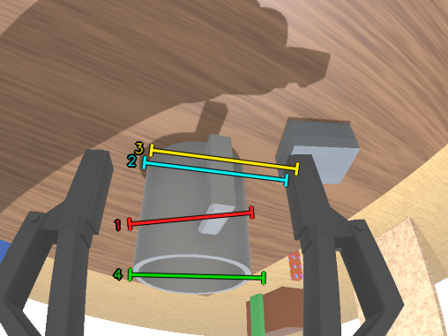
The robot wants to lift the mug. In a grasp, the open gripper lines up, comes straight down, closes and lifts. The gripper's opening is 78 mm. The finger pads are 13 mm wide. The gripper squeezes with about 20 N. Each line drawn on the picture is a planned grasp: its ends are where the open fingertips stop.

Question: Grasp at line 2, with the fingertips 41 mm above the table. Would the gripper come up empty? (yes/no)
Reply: no
